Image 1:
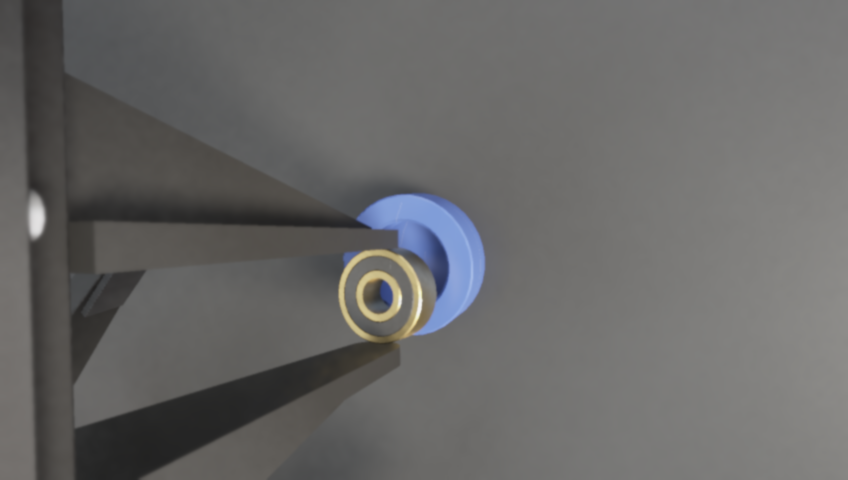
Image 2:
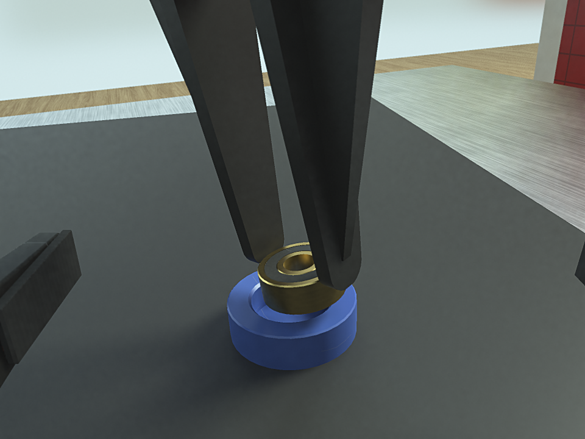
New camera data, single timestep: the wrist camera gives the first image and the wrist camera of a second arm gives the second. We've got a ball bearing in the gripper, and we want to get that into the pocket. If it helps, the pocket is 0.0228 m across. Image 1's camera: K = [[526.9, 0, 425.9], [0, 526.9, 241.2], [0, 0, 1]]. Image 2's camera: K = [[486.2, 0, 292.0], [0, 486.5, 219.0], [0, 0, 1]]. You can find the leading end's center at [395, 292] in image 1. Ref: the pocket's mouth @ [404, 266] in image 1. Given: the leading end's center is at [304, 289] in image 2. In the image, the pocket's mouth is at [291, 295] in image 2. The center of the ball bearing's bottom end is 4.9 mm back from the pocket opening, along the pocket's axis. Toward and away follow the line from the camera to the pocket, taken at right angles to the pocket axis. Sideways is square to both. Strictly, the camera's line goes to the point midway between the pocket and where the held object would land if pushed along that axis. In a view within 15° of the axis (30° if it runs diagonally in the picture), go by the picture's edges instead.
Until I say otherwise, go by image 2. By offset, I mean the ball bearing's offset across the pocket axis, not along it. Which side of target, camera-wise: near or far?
Near.
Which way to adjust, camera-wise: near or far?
Far.
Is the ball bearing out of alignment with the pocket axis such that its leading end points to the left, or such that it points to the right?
right
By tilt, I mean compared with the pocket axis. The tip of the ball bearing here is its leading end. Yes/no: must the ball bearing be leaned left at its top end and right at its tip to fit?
no
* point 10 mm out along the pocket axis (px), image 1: [387, 272]
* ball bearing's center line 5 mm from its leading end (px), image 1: [384, 294]
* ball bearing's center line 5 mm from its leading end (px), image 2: [301, 273]
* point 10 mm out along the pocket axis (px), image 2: [289, 264]
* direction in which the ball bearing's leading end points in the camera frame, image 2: [0.17, 0.90, 0.41]
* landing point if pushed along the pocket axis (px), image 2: [305, 304]
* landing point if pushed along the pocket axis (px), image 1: [403, 288]
